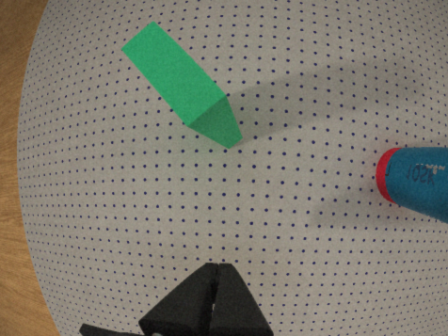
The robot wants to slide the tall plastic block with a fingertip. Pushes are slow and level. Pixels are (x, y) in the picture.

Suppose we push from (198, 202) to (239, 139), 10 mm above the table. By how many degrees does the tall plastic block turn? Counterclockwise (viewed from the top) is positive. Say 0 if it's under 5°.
35
